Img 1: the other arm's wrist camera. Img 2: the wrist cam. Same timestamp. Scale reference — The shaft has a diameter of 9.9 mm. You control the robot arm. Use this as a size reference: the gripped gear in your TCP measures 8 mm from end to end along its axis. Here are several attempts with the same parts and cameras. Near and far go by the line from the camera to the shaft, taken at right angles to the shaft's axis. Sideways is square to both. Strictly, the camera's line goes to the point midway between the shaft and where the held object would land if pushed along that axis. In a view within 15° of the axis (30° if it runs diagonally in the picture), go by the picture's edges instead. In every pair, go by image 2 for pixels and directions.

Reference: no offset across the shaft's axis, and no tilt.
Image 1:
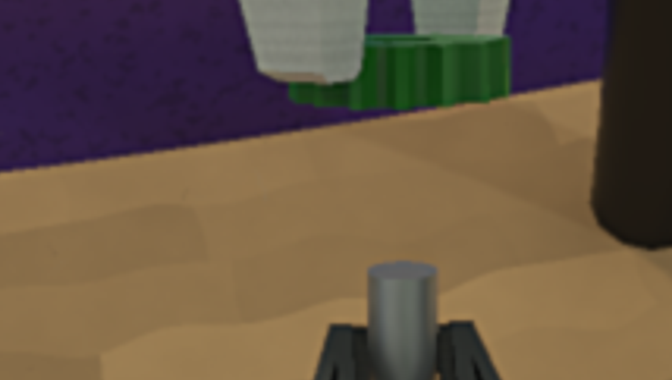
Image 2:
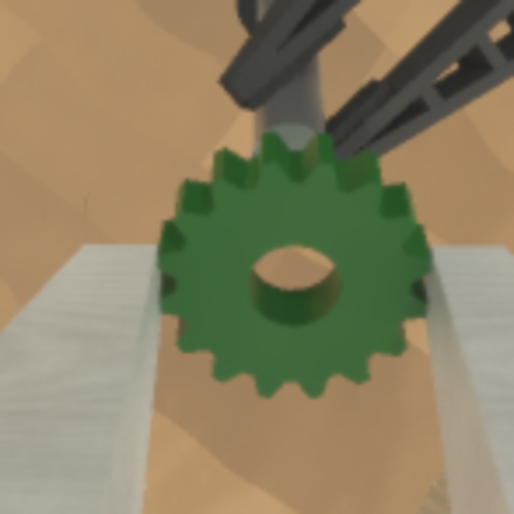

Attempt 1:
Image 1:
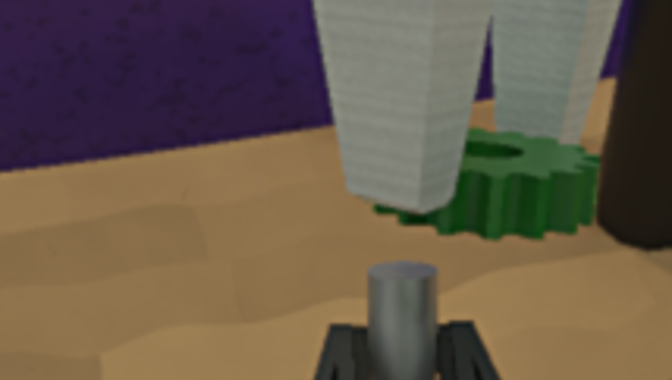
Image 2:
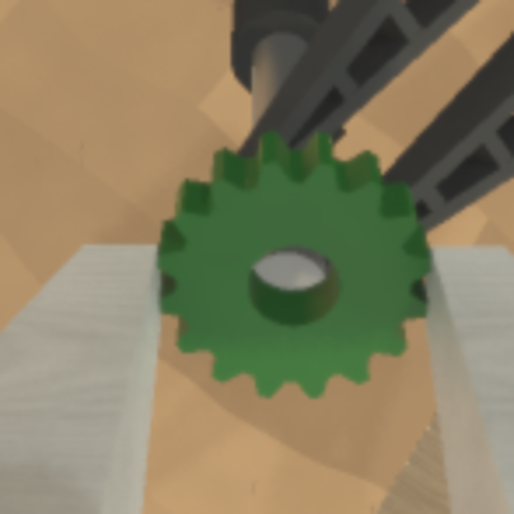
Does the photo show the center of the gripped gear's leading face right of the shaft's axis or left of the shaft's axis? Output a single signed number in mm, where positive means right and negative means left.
0.9

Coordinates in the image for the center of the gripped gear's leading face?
(292, 251)

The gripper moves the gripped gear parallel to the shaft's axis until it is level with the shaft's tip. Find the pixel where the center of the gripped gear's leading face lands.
(291, 201)

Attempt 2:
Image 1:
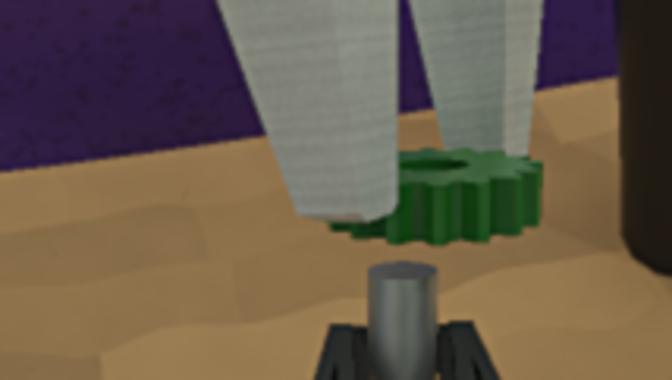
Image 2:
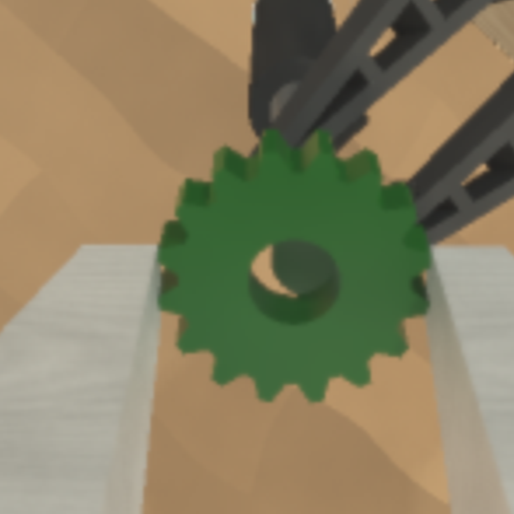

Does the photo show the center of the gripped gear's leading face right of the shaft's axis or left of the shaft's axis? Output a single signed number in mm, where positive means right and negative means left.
-2.1

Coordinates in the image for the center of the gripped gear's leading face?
(293, 254)

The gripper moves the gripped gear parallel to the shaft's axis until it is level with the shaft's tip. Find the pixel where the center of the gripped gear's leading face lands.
(292, 230)

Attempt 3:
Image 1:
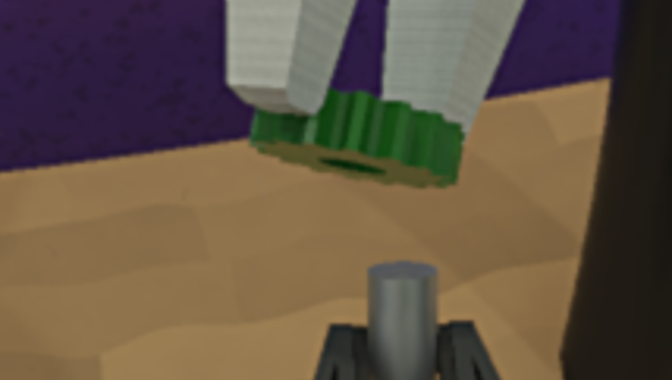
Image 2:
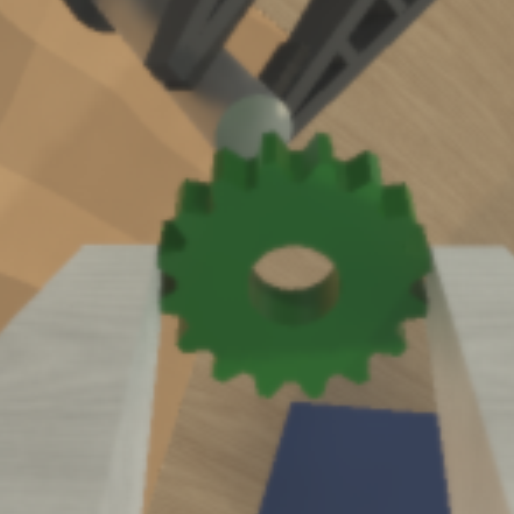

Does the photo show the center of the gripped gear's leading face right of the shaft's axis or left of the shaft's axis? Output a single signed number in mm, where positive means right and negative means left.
-5.5

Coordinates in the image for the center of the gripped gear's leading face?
(292, 251)

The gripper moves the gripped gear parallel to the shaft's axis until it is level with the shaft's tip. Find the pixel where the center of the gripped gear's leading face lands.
(249, 198)
